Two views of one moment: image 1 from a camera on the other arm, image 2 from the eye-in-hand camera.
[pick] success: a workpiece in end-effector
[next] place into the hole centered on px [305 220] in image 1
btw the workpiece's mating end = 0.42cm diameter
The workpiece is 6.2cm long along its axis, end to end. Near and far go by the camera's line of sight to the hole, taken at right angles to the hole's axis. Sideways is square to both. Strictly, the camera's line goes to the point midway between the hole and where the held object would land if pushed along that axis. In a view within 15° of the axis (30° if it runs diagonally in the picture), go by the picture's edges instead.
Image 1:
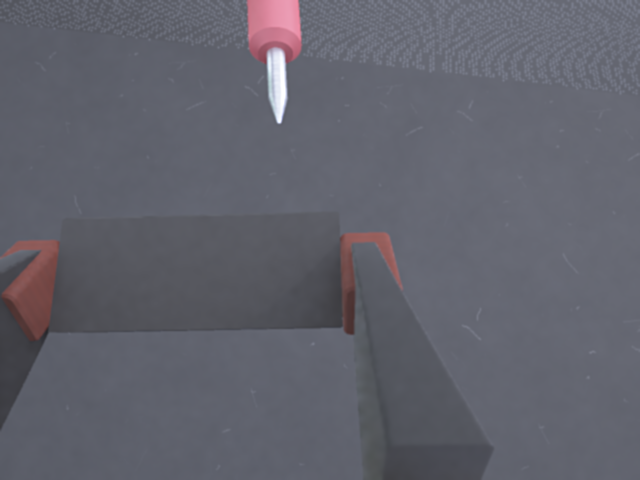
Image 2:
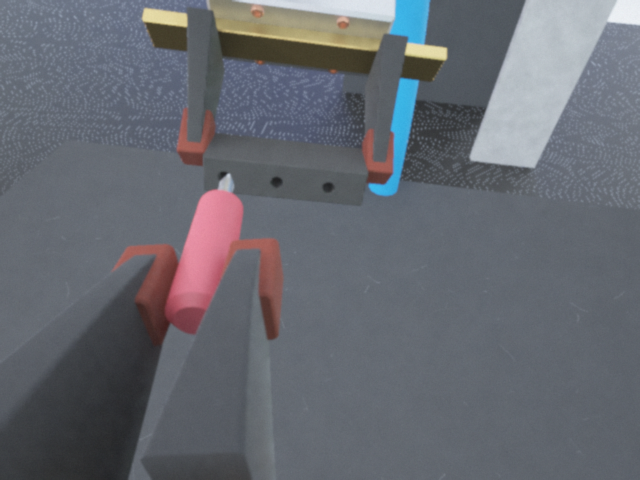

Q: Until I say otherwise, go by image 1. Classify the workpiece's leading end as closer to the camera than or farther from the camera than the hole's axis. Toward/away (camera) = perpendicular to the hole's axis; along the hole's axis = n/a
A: closer
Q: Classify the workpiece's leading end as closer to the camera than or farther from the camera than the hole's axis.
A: closer
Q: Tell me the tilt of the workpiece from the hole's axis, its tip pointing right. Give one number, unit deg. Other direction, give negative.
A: 3
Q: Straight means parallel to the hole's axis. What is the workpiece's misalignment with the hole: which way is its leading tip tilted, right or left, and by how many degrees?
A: Right, 3 degrees
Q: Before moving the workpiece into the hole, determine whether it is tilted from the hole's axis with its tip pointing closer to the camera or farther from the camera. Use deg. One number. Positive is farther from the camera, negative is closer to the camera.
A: -3
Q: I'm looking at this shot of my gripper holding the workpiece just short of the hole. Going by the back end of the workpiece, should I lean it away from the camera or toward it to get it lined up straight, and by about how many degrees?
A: Toward the camera, 3°
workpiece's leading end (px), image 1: (279,123)
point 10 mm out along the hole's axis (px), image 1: (305,181)
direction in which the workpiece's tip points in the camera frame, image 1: [0.07, 0.96, -0.26]
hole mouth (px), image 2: (224,177)
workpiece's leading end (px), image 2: (229,174)
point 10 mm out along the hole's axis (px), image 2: (219,189)
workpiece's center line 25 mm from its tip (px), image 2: (218,218)
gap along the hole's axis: 19.5 mm
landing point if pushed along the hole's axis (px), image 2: (238,151)
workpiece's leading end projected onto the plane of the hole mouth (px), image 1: (279,207)
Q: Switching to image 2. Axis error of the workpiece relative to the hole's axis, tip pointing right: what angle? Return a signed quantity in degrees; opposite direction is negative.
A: -4
